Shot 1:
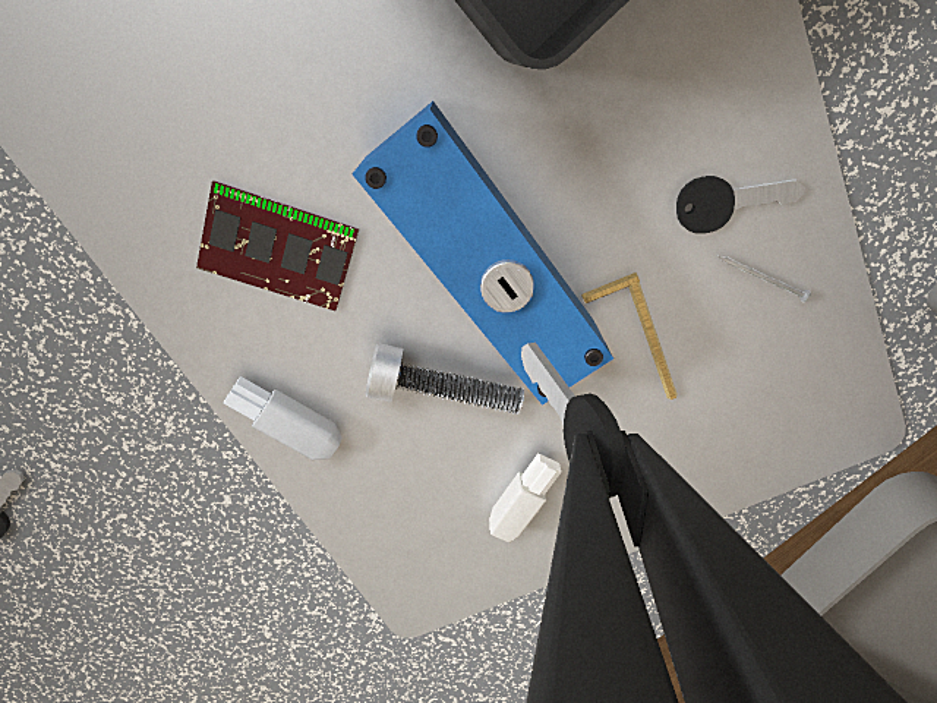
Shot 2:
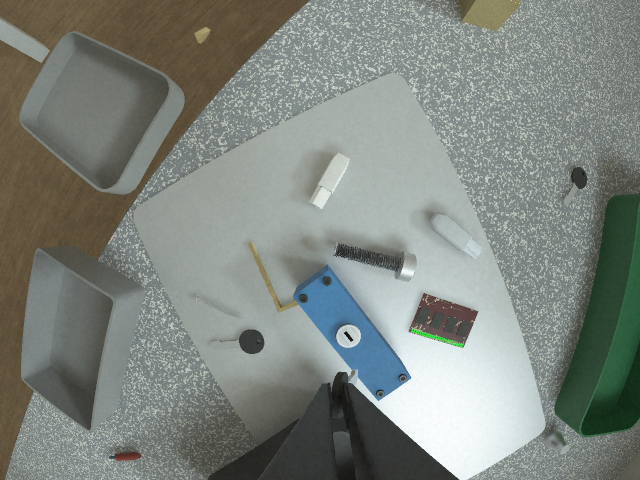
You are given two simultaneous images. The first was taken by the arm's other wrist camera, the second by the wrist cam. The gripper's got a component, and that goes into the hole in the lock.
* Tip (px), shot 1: (525, 351)
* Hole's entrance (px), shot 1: (507, 288)
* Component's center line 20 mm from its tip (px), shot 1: (558, 397)
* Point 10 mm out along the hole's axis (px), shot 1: (510, 298)
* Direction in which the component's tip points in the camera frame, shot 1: [-0.31, -0.54, 0.78]
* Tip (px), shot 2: (356, 374)
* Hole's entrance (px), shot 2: (348, 336)
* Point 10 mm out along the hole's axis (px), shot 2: (349, 341)
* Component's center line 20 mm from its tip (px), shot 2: (348, 384)
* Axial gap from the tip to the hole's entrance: 57 mm
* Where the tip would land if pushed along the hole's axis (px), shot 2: (348, 340)
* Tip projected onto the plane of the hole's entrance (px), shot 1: (508, 279)

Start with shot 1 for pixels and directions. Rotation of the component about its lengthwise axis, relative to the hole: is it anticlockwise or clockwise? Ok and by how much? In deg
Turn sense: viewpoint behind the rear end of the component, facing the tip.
Clockwise, 37°

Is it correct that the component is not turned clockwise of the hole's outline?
No

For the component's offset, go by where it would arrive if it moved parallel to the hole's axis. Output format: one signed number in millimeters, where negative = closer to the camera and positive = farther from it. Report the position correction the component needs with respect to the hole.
3

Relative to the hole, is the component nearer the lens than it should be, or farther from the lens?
Nearer

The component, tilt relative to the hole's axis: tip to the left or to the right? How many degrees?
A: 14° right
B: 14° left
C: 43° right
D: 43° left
B

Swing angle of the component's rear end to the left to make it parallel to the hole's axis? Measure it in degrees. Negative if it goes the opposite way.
14

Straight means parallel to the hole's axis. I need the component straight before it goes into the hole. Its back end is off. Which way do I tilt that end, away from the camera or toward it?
Toward the camera.

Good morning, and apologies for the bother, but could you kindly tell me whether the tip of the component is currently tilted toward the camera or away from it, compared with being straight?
Toward
